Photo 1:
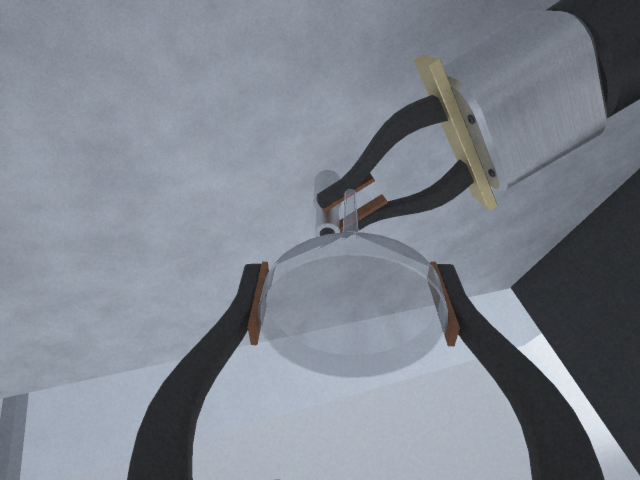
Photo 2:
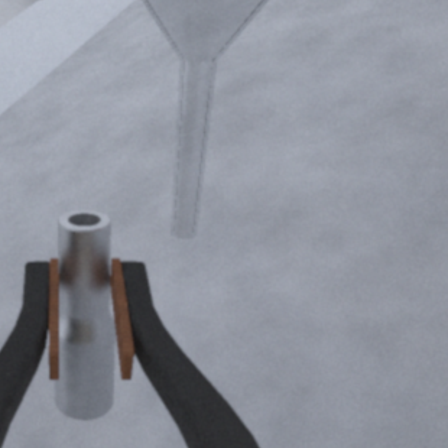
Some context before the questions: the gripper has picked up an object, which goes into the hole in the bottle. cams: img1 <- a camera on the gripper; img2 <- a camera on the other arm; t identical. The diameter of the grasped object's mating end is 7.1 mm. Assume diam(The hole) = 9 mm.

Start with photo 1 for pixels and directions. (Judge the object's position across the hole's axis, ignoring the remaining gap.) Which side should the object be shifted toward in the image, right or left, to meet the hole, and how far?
Left, 13.1 mm
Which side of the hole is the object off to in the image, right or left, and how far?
Right, 13.1 mm
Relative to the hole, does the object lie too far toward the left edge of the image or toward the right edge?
It lies too far toward the right edge.
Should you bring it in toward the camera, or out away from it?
Out away from it
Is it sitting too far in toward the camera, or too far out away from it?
Too far in toward the camera
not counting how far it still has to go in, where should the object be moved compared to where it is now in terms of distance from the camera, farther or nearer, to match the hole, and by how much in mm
farther, 30.3 mm
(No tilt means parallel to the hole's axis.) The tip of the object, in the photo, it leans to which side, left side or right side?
right
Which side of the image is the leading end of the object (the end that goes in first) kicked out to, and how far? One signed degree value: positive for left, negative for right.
-2°
